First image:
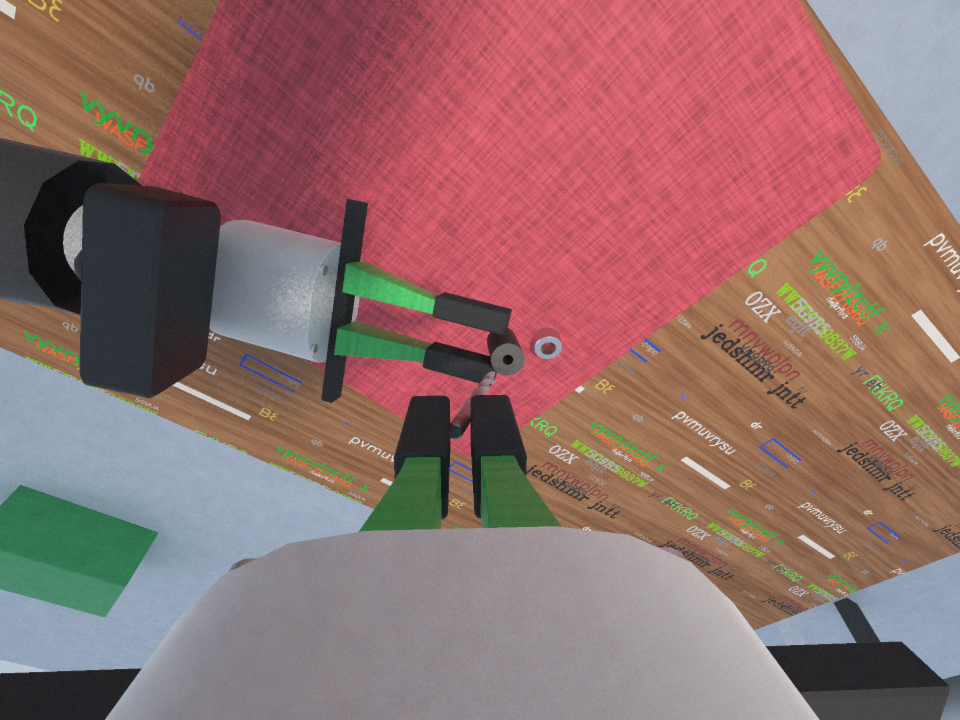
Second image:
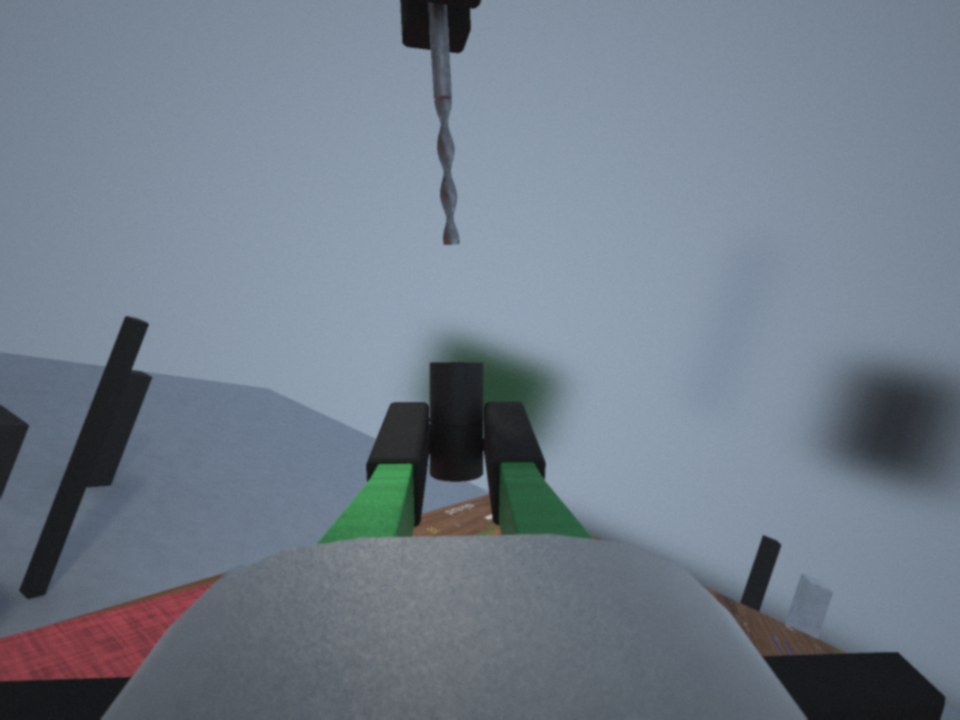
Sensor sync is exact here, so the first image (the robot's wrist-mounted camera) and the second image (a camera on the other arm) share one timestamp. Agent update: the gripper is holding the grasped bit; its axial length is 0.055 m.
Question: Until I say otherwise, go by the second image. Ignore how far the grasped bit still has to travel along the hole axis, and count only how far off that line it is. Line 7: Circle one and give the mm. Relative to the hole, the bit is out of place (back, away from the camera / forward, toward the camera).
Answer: Forward, toward the camera, 9 mm
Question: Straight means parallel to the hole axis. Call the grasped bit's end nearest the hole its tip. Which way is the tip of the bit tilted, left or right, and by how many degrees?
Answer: Right, 3 degrees
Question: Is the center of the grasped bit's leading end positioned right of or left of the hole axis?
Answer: Left
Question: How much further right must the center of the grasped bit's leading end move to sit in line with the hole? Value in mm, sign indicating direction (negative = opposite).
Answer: 1
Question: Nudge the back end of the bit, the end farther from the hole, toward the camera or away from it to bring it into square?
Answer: Away from it
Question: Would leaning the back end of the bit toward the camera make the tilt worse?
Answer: Yes
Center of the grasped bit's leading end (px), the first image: (491, 376)
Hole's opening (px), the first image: (507, 359)
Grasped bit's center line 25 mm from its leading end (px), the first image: (478, 396)
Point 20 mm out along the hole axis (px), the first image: (513, 377)
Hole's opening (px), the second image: (456, 362)
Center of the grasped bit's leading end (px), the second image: (451, 244)
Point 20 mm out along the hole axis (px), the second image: (456, 281)
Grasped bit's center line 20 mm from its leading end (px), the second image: (446, 150)
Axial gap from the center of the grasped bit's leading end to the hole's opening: 27 mm
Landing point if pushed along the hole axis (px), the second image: (451, 362)
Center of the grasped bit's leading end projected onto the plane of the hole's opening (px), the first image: (486, 352)
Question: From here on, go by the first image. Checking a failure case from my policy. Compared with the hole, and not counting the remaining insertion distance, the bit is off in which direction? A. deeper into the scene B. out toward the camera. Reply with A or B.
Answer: B
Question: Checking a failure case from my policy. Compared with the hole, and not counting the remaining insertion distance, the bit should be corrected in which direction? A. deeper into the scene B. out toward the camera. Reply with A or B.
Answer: A
